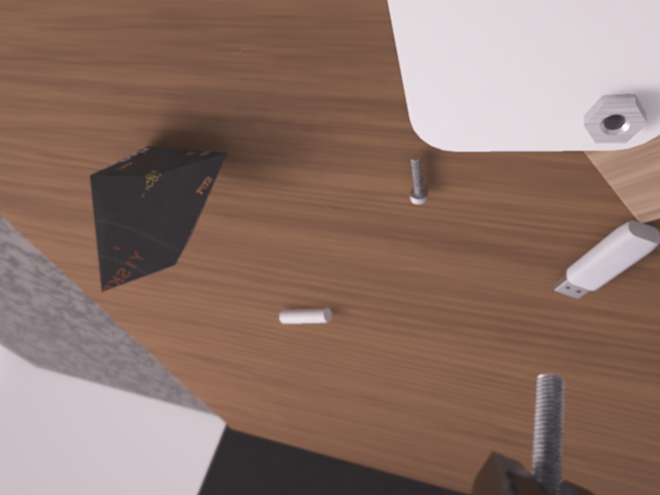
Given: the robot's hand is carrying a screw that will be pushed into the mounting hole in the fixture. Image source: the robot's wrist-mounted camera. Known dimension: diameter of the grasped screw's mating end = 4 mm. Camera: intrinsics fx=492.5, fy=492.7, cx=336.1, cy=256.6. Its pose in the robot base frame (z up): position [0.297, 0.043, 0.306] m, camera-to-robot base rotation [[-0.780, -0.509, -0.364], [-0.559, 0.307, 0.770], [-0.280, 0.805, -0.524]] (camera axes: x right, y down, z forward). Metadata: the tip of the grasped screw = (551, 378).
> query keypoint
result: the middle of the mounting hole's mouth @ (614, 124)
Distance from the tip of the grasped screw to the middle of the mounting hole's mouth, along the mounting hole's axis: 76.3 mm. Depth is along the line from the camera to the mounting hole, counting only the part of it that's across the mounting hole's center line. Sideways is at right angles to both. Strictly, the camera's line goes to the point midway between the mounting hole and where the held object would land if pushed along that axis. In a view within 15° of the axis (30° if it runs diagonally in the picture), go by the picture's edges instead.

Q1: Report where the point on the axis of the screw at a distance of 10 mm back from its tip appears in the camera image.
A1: (548, 443)
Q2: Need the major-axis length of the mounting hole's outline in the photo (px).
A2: 23
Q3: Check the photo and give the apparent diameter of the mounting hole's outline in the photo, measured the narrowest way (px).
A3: 15
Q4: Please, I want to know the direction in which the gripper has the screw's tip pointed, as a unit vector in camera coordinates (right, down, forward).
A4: [0.27, -0.81, 0.52]
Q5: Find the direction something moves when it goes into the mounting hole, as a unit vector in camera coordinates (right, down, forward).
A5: [0.28, -0.80, 0.52]
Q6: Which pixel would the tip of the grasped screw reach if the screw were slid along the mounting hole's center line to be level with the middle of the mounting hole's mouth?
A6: (567, 77)
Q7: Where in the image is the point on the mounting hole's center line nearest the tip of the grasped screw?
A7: (621, 425)
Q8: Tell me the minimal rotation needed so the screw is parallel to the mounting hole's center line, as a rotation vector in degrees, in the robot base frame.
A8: [0, 0, 0]
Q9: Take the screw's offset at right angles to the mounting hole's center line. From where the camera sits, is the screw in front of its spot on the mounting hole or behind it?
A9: in front
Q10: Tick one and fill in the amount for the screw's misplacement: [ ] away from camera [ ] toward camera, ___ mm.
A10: Toward camera, 15.7 mm
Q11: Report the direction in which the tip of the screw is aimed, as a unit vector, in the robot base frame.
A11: [0.01, 0.00, -1.00]
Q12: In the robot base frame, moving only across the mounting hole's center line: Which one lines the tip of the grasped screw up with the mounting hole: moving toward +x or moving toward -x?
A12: -x
